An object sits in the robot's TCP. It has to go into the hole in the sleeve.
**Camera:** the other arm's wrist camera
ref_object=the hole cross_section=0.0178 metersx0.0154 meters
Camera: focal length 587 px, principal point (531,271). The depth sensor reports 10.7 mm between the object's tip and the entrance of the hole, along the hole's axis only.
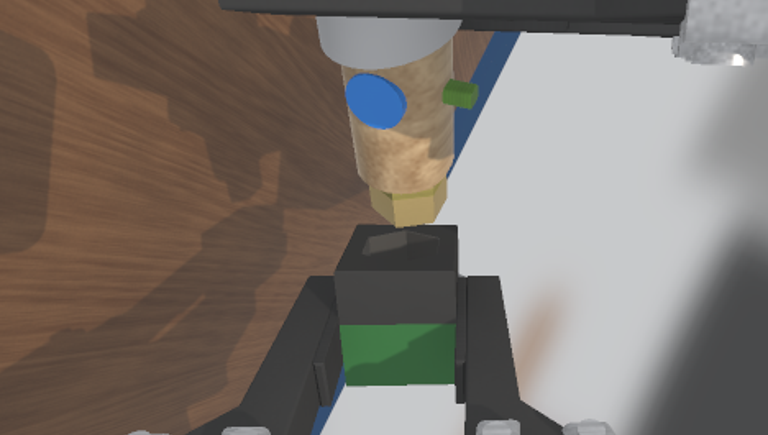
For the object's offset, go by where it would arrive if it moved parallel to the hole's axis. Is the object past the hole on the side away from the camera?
No

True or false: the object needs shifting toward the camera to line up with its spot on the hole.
False

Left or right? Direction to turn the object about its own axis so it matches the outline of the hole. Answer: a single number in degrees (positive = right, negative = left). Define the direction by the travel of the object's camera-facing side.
17.5

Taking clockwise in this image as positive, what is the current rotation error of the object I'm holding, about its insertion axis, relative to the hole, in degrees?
+17.5°

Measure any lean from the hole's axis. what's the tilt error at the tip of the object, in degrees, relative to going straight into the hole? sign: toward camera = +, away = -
-21.7°

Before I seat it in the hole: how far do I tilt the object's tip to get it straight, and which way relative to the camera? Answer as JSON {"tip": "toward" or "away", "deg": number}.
{"tip": "toward", "deg": 21.7}

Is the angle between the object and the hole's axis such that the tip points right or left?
Right

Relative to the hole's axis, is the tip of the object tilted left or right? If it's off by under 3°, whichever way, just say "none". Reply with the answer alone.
none
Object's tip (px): (410,205)
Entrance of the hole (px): (401,245)
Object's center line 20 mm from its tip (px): (403,120)
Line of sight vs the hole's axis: 67.2°
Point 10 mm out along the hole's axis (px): (399,202)
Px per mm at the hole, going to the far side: 1.8
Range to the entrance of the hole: 13.2 cm
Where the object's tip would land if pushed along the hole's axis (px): (412,252)
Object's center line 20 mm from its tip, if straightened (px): (405,105)
